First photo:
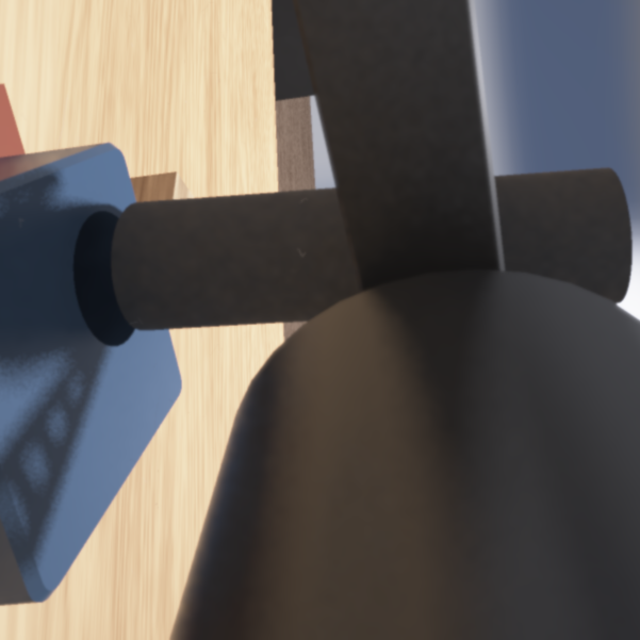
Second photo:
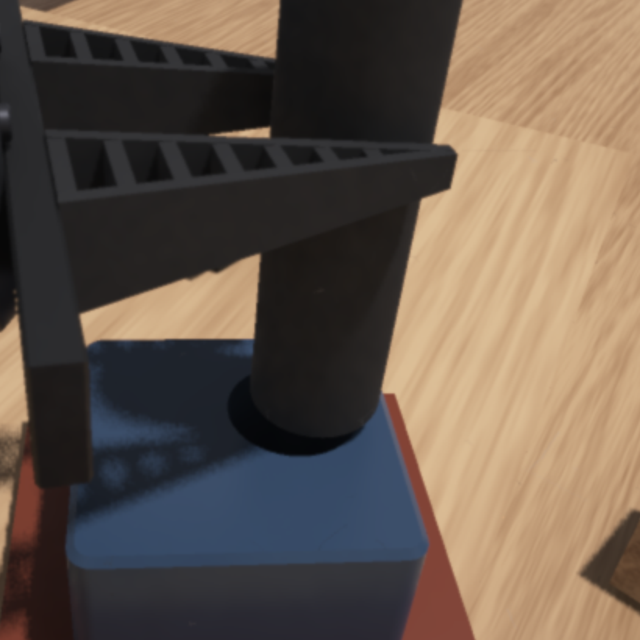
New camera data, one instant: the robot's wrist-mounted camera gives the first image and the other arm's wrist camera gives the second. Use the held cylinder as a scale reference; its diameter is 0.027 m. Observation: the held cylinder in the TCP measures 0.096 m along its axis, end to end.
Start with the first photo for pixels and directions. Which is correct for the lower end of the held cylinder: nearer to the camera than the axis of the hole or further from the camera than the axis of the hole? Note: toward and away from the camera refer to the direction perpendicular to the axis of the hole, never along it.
Further
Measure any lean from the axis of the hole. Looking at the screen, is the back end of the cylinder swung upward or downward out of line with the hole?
downward
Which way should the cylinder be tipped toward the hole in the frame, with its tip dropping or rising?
dropping
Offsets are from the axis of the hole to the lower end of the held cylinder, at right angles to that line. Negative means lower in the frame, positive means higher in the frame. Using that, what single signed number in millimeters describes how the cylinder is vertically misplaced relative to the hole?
+1.6 mm
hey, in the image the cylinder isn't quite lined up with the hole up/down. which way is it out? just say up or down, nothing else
up
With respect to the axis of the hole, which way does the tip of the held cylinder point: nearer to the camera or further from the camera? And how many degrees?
0°
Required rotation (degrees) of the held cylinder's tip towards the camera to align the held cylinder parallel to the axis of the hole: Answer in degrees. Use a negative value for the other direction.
0
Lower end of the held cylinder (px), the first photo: x=143, y=266
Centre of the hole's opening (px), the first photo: x=111, y=278
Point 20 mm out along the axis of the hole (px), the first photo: x=206, y=266
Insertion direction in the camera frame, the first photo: [-0.99, 0.12, 0.08]
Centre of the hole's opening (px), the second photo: x=292, y=409
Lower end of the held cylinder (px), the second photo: x=314, y=389
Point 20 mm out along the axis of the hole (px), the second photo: x=302, y=334
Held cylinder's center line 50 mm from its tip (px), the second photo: x=343, y=183
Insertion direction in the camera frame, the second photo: [-0.04, 0.79, 0.61]
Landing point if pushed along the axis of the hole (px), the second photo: x=311, y=407
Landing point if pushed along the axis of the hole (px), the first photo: x=119, y=269
